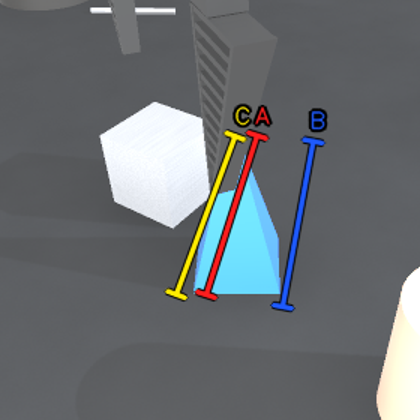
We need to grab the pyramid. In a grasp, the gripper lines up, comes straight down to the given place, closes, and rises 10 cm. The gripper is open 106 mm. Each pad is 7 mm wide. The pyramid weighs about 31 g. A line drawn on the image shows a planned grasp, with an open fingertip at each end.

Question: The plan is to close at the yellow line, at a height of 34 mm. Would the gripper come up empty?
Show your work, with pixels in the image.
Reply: Open fingertips: (176, 294) and (235, 136)
Way in: clear.
The fingers overlap it by 15 mm from their tips.
Width at the pads: 20 mm
Once gripped, the pads press on it about 15° from head-on.
Weight: about 31 g
Center of mass: (236, 234), 9 mm horizontally from the middle of where it's gripped
The pads can hold that.
Answer: No.
